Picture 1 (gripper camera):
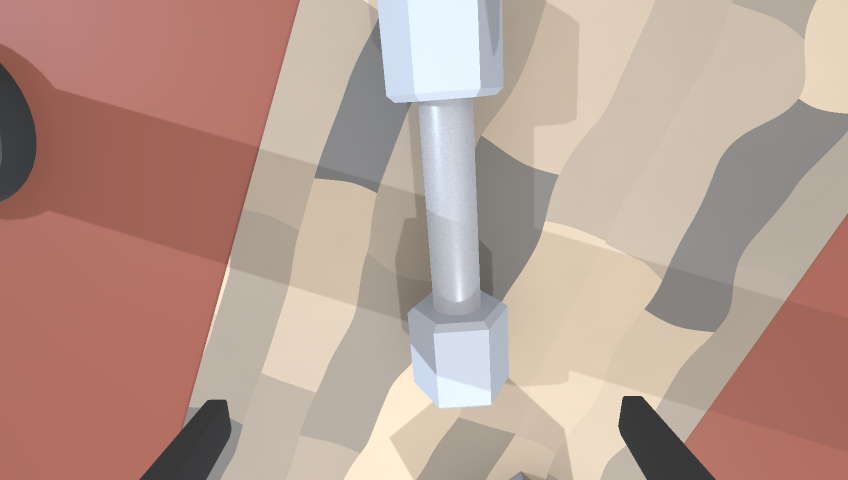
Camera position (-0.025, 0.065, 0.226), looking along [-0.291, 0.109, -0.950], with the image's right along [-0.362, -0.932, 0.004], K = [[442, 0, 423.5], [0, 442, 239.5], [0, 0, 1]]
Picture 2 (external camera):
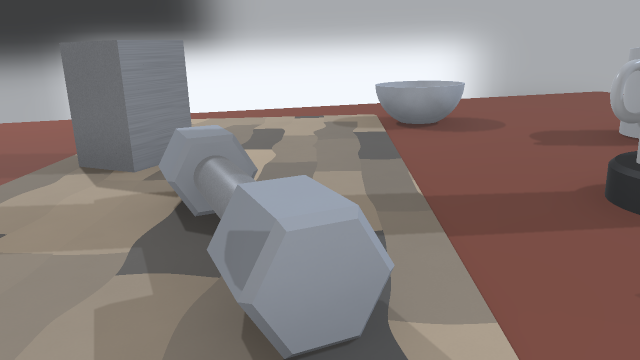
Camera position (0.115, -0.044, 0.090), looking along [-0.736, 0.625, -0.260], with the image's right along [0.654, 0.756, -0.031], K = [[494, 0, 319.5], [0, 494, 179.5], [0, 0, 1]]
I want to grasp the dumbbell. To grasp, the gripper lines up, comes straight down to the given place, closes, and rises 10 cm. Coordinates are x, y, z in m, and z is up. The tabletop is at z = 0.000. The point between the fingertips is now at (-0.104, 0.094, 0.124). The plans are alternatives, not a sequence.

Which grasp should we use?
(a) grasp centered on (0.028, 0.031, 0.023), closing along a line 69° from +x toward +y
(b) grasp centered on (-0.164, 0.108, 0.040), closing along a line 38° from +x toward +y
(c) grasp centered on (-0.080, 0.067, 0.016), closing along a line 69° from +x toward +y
(c)
